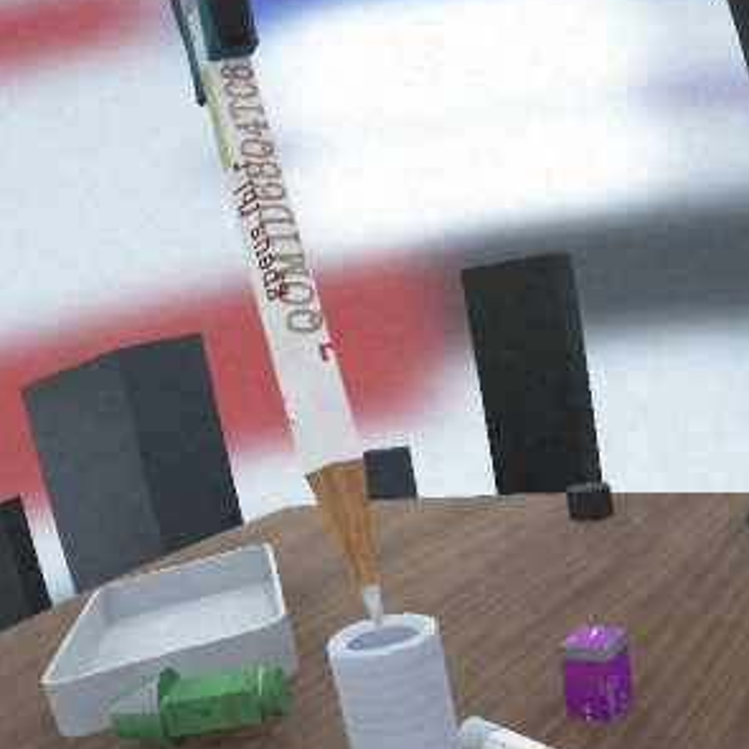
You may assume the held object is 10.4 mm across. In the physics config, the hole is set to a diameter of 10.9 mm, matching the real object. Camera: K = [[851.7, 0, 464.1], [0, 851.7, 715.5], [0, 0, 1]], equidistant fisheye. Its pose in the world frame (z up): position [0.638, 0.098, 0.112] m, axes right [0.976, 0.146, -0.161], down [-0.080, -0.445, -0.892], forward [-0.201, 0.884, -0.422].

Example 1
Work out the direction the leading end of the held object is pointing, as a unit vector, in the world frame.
[0.18, -0.30, -0.94]

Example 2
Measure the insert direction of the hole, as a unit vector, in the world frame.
[0.00, 0.00, -1.00]

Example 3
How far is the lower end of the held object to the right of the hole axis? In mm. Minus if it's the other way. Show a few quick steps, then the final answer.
Leading end at [380, 627], hole at [381, 632]
Gap along the axis ≈ 1.0 mm
Pushed straight in, it lands at [382, 633]
Its miss has a component of 0.2 px right
Scale that way ≈ 6.83 px/mm
Offset = 0.2 / 6.83 = 0.0 mm
Final answer: 0.0

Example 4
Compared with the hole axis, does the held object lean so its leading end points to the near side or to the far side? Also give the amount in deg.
near side, 20°

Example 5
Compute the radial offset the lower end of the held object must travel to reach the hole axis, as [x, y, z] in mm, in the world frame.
[-0.2, 0.4, 0.0]

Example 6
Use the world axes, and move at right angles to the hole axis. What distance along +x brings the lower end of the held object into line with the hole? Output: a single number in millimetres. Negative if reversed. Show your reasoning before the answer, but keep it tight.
Move right ≈ 0.0 mm, along [0.95, 0.30, 0.00]
Move to the far side ≈ 0.4 mm, along [-0.30, 0.95, 0.00]
x: 0.0 × 0.95 + 0.4 × -0.3 = -0.1 mm
Final answer: -0.1

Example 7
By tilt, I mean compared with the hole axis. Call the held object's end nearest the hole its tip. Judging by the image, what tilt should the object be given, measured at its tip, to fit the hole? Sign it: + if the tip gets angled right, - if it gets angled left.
-4°

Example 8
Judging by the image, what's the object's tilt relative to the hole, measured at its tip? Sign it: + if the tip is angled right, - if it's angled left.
4°

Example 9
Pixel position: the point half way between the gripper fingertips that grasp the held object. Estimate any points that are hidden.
[225, 77]

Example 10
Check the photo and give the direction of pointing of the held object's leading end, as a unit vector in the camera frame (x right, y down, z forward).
[0.28, 0.96, 0.10]
